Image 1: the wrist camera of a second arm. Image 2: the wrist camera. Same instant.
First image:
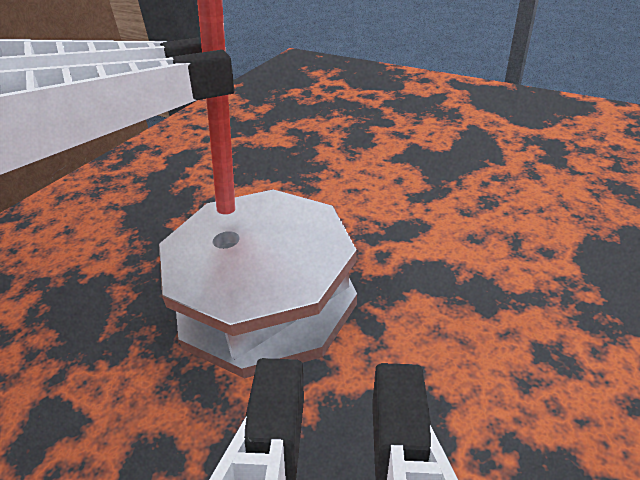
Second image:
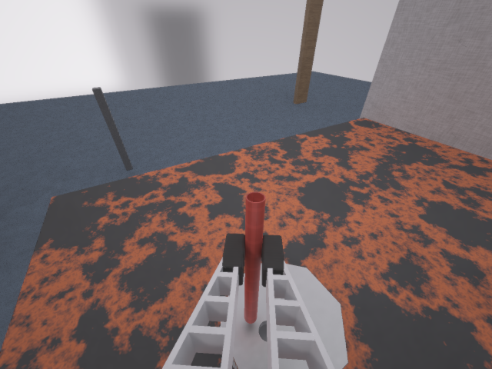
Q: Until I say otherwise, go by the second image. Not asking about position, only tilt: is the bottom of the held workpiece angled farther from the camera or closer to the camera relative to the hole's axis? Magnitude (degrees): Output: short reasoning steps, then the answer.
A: If it were straight, the held workpiece would be seen about 20° from end-on
It's seen about 27° from end-on
Its rear end leans 27 - 20 = 7° farther from the camera, so its bottom points closer to the camera
Answer: Closer, 7°
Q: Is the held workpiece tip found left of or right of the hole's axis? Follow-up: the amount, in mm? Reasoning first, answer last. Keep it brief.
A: Bottom at [250, 316], hole at [267, 330]
Gap along the axis ≈ 8.4 mm
Pushed straight in, it lands at [250, 321]
Its miss has a component of 18.1 px left
Scale that way ≈ 1.36 px/mm
Offset = 18.1 / 1.36 = 13.3 mm
Answer: Left, 13.3 mm
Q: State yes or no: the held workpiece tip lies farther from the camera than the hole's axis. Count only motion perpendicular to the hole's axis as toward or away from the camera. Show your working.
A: The second image: bottom at [250, 316], hole at [267, 330]
The first image: bottom at [225, 209], hole at [226, 239]
Let g be the gap along the axis, d the offset away from the second image's camera, and s the offset to the right in the second image
s ≈ -13.3 mm
In the second image it looks 5.1 mm out along the axis: 0.3 g + 0.95 d + 0.11 s = 5.1
In the first image it looks 15.0 mm out along the axis: 0.79 g + 0.04 d - 0.62 s = 15.0
Solving: g = 8.3 mm, d = 4.3 mm
Answer: Yes
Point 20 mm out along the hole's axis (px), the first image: [218, 206]
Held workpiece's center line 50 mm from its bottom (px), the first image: [218, 114]
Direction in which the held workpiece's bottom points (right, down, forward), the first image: [-0.05, 0.79, 0.61]
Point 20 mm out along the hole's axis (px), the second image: [269, 320]
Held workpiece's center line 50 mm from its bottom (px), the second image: [252, 272]
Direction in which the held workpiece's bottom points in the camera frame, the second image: [-0.01, 0.86, 0.50]
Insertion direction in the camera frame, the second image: [0.00, 0.80, 0.60]
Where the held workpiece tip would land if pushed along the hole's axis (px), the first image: [228, 222]
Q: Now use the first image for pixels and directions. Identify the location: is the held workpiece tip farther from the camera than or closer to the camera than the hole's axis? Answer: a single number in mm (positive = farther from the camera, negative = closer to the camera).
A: 13.6
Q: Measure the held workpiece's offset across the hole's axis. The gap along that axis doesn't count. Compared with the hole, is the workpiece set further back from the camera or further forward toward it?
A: Further back
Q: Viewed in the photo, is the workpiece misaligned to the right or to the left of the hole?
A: Right
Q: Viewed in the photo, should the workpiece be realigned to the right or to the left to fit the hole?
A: Left
